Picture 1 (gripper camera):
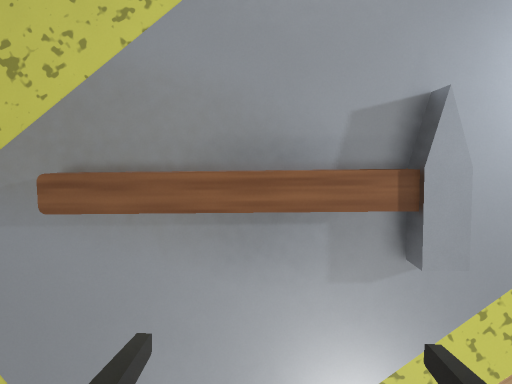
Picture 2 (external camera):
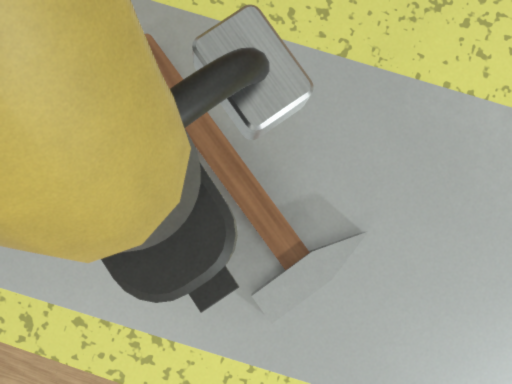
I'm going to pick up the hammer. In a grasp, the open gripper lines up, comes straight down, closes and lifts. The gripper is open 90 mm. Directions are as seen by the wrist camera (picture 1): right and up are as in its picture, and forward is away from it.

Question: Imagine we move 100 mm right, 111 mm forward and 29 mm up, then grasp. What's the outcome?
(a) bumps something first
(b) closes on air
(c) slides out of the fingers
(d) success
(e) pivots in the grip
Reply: d
